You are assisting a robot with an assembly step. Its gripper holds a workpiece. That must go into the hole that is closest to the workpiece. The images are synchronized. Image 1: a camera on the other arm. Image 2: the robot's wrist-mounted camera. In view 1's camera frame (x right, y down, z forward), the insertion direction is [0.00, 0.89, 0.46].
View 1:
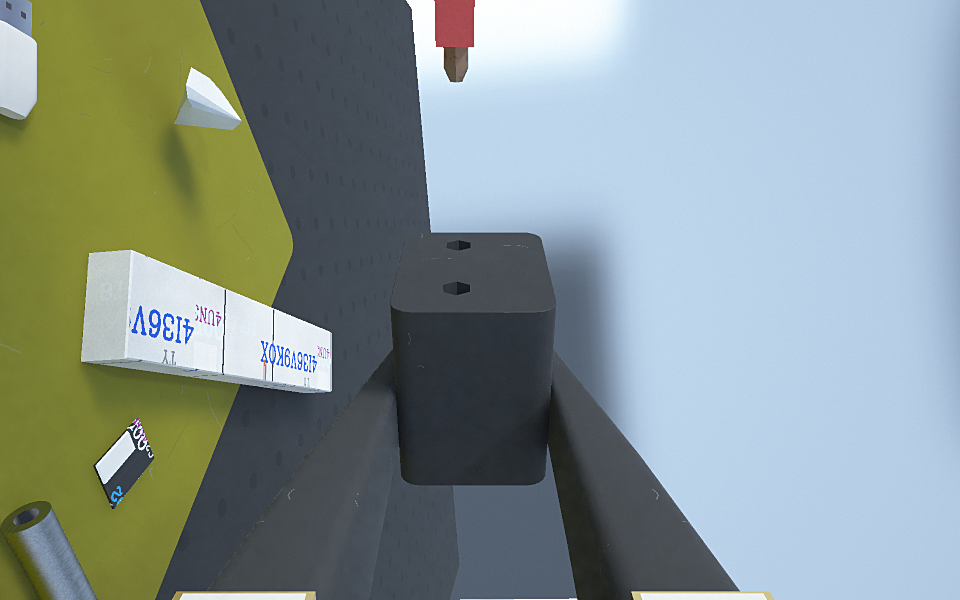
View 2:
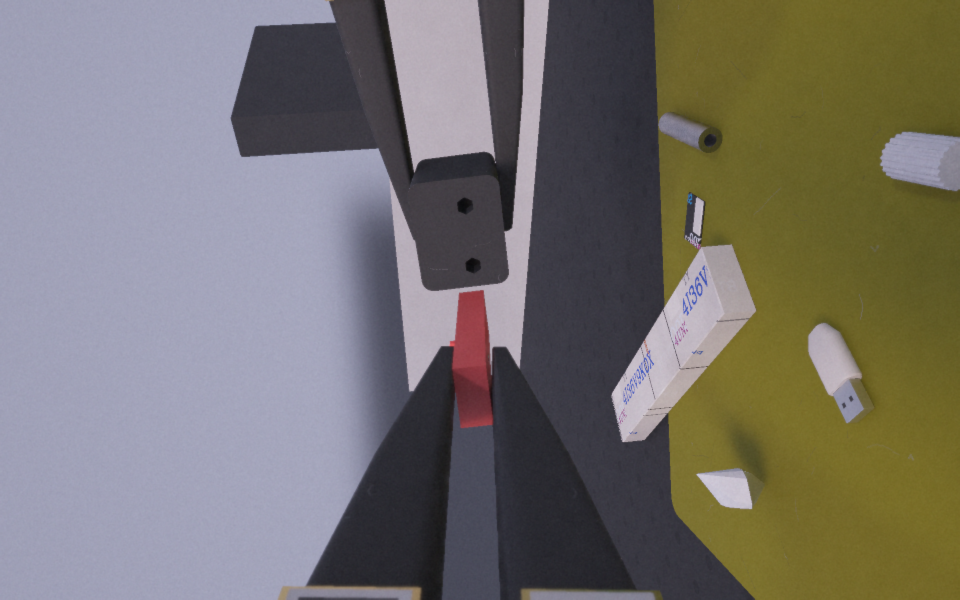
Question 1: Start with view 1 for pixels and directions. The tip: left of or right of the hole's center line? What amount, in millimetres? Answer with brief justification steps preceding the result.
Tip at (456, 80), hole at (458, 245)
Gap along the axis ≈ 41.4 mm
Pushed straight in, it lands at (458, 245)
Its miss has a component of 0.6 px left
Scale that way ≈ 3.83 px/mm
Offset = 0.6 / 3.83 = 0.2 mm
Final answer: 0.2 mm left

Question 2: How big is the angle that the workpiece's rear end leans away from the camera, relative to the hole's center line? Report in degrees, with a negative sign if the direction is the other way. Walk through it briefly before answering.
Tip at (456, 80)
10 mm back along its center line: (455, 35)
If it were straight, that would be at (455, 35)
The difference has a component of 0.4 px closer to the camera
At about 0.47 px/mm, that's 0.4 / 0.47 = 0.9 mm
Its rear end leans asin(0.9 / 10) = 5° that way, so its tip points farther from the camera
Final answer: -5

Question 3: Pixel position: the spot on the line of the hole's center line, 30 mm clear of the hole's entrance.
(457, 130)

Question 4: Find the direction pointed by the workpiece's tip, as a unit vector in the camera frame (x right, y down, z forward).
[0.00, 0.85, 0.53]

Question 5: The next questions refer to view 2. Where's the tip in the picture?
(474, 305)

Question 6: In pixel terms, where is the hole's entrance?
(473, 265)

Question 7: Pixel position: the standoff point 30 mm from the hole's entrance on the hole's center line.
(473, 293)

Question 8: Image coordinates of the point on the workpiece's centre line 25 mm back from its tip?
(474, 330)

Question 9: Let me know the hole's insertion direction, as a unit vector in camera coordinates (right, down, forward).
[-0.01, -0.39, 0.92]

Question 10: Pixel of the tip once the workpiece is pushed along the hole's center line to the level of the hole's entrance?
(473, 265)

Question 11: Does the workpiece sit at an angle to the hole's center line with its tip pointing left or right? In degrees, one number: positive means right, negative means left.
1
